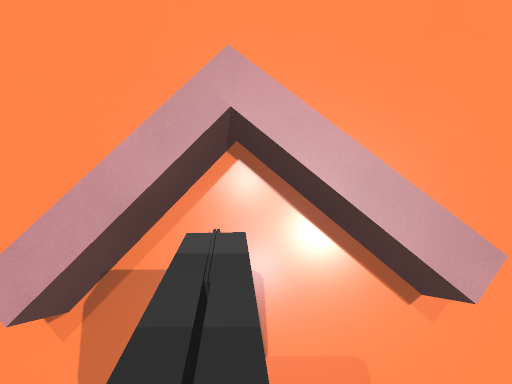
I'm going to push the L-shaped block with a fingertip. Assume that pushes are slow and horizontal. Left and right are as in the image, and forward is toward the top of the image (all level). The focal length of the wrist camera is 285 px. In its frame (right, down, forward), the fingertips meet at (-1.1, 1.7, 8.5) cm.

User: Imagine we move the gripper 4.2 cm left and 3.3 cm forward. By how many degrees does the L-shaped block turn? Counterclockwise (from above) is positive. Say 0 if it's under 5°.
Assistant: -18
